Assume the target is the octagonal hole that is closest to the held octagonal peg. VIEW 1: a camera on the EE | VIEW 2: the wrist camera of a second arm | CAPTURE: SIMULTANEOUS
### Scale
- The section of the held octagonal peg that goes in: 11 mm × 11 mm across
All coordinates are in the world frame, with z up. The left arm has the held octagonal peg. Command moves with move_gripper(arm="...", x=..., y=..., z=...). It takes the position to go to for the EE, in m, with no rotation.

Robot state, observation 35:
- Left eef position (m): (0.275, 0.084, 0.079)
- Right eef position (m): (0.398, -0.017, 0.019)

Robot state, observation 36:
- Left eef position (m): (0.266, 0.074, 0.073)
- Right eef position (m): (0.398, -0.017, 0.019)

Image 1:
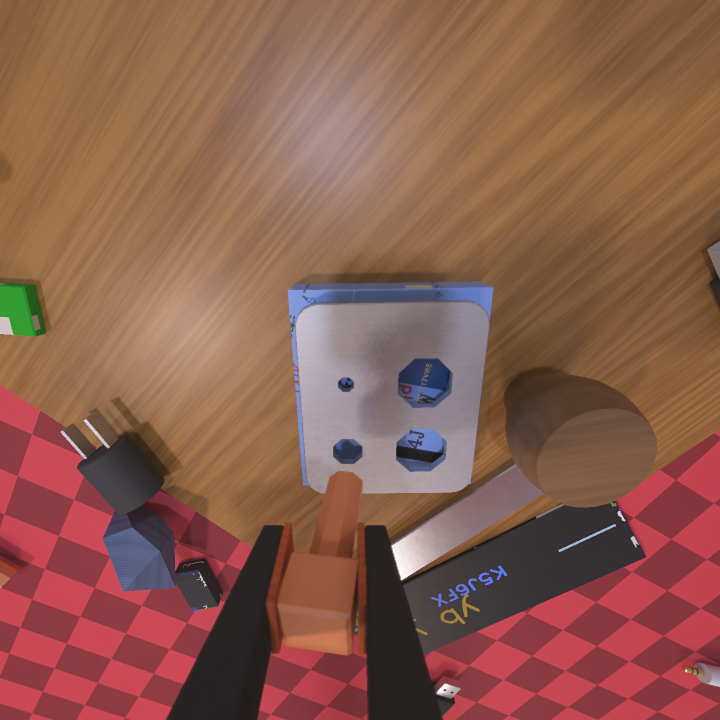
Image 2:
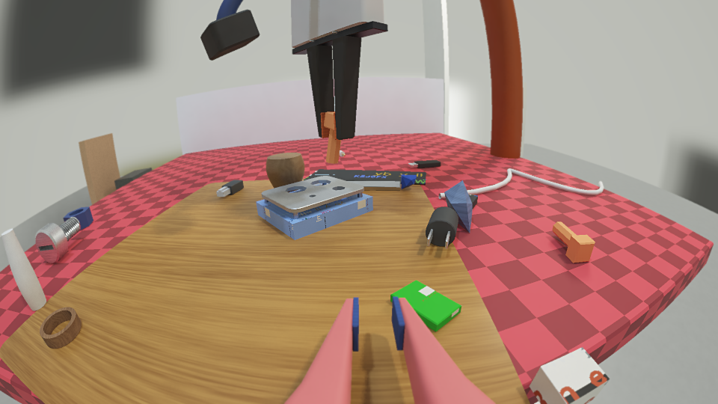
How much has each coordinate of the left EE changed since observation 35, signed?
(-0.009, -0.010, -0.006)
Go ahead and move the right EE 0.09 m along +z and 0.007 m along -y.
move_gripper(arm="right", x=0.398, y=-0.024, z=0.109)
